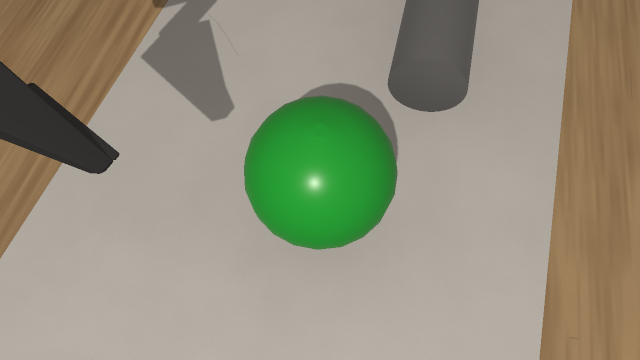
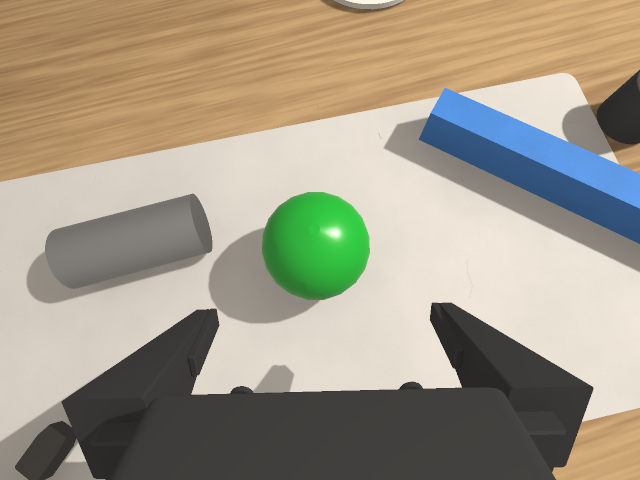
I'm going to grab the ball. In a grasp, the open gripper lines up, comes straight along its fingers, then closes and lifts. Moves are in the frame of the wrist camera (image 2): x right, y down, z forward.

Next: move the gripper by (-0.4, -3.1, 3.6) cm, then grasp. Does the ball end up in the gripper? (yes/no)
no
